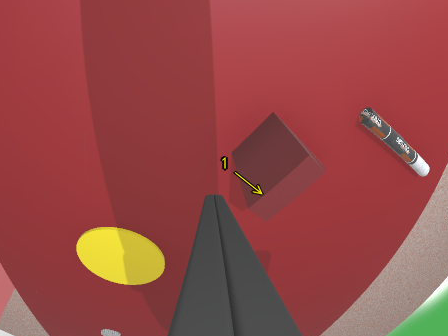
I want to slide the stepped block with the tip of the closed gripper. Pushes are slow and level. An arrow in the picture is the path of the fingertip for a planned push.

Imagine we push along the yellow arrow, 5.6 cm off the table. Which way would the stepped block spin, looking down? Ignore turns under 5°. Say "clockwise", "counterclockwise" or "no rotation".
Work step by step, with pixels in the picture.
The push goes from (235, 172) to (261, 193).
In the picture, it goes mostly right.
The center of mass is at (277, 163). Projected to the push's height, it's at (291, 187).
The push's line passes below the center of mass.
Pushing right, below the center of mass, turns it counterclockwise.
Answer: counterclockwise
